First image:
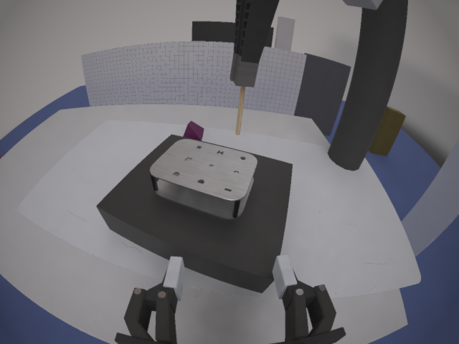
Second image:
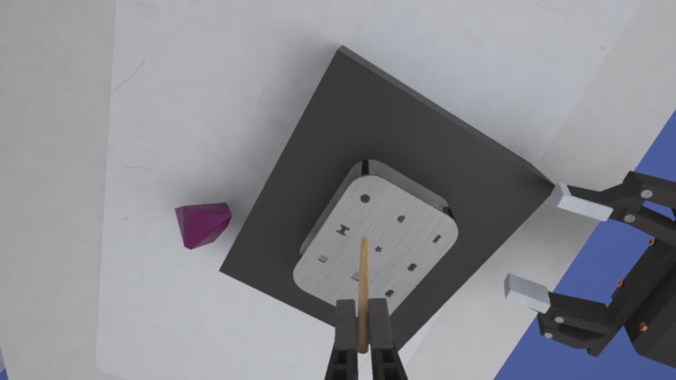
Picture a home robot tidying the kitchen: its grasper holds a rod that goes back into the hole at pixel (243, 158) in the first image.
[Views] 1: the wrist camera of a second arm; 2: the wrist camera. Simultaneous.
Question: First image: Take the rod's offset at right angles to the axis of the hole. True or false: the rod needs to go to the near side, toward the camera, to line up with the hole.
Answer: False

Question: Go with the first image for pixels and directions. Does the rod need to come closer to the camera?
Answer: No.

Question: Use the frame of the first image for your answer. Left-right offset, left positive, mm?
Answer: 8.4 mm

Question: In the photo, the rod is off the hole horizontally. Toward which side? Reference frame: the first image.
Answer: The left side

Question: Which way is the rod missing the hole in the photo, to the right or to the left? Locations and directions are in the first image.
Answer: It's missing it to the left.
